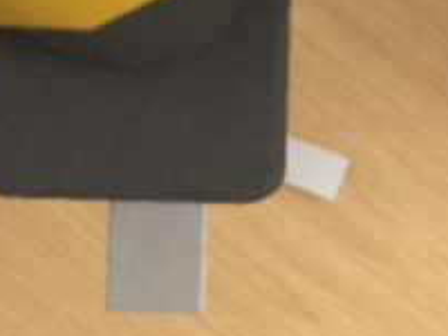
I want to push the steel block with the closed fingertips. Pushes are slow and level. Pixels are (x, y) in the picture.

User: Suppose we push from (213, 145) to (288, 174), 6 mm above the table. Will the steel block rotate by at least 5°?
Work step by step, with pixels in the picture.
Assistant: In the picture, it goes mostly right.
The center of mass is at (305, 166).
The push's line passes below the center of mass.
Pushing right, below the center of mass, turns it counterclockwise.
Answer: Yes
